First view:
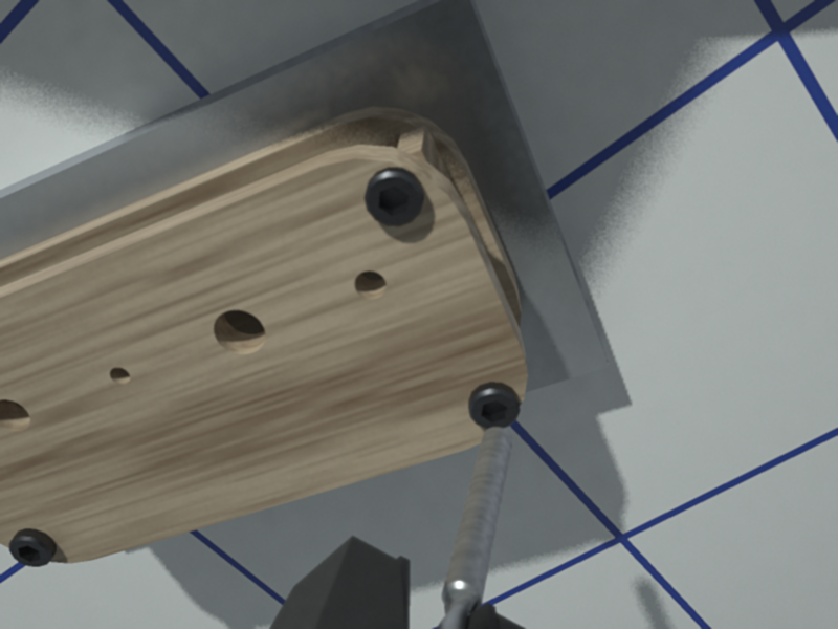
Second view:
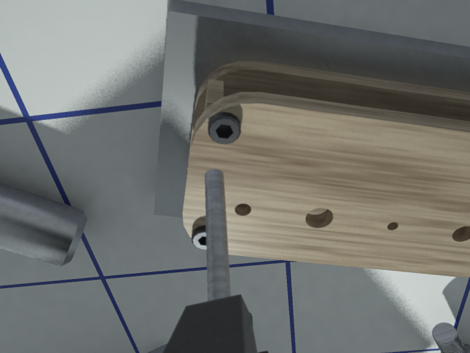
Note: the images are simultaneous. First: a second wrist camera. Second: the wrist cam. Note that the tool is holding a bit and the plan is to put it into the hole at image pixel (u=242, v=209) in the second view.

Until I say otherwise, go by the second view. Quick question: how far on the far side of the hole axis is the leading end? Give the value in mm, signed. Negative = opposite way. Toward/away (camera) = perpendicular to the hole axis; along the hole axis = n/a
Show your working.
The second view: leading end at [214, 173], hole at [242, 209]
The first view: leading end at [497, 438], hole at [370, 285]
Let g be the gap along the axis, d the offset away from the second view's camera, and s the offset to the right in the second view
s ≈ -5.2 mm
In the second view it looks -6.1 mm out along the axis: 0.68 g + 0.73 d + 0.03 s = -6.1
In the first view it looks 12.6 mm out along the axis: 0.49 g - 0.61 d + 0.62 s = 12.6
Solving: g = 10.3 mm, d = -17.7 mm
Answer: -17.7
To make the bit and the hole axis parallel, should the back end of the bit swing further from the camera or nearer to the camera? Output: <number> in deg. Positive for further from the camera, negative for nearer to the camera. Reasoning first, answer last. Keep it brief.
If it were straight, the bit would be seen about 38° from end-on
It's seen about 50° from end-on
Its back end leans 50 - 38 = 12° further from the camera, so its leading end points nearer to the camera
Answer: -12
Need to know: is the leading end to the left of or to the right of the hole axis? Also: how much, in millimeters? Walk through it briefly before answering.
Leading end at [214, 173], hole at [242, 209]
Gap along the axis ≈ 10.4 mm
Pushed straight in, it lands at [215, 138]
Its miss has a component of 26.6 px to the left
Scale that way ≈ 5.12 px/mm
Offset = 26.6 / 5.12 = 5.2 mm
Answer: 5.2 mm left
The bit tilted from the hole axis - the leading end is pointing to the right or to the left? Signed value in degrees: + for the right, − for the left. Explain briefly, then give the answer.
Leading end at [214, 173]
20 mm back along its center line: [218, 285]
If it were straight, that would be at [211, 268]
The difference has a component of 6.6 px to the right
At about 7.51 px/mm, that's 6.6 / 7.51 = 0.9 mm
Its back end leans asin(0.9 / 20) = 3° that way, so its leading end points to the left
Answer: -3
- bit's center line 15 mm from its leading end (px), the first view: [477, 526]
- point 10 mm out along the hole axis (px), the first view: [359, 334]
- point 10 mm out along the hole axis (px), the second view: [244, 245]
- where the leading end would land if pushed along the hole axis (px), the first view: [495, 380]
